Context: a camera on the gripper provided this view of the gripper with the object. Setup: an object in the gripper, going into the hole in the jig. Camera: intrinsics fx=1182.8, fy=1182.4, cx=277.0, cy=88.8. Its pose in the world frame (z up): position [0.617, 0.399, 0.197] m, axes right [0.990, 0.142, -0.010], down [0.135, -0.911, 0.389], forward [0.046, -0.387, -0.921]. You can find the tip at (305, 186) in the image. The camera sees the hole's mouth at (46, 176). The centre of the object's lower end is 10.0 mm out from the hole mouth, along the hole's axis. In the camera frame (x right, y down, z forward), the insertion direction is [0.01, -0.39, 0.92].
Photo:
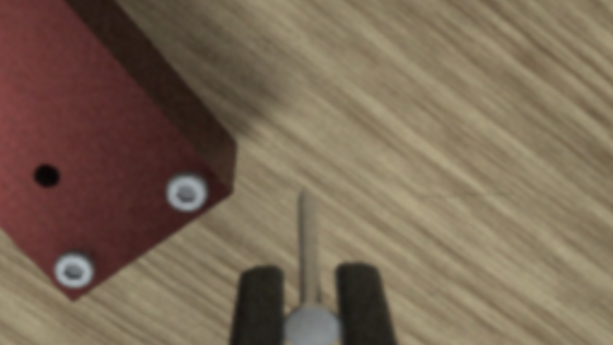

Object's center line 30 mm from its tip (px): (310, 296)
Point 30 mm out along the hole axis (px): (7, 270)
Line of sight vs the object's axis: 30°
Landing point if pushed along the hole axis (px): (304, 158)
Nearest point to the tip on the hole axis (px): (34, 204)
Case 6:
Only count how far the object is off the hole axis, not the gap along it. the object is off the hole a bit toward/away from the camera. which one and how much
toward, 12 mm
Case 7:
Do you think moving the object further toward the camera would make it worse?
Yes
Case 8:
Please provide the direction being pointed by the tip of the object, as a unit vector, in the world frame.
[-0.02, 0.03, -1.00]
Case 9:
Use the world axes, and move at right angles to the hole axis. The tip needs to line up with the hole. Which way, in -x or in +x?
-x
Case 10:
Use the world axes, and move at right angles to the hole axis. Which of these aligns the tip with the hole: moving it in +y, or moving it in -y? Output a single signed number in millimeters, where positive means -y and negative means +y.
10
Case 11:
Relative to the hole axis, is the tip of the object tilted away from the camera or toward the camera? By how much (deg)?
Toward, 2°
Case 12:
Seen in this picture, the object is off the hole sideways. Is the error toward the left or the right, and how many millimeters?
Toward the right, 42 mm
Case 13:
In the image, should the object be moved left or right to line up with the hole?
Left
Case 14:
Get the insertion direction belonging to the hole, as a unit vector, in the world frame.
[0.00, 0.00, -1.00]
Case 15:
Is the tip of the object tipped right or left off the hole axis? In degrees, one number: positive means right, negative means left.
-1
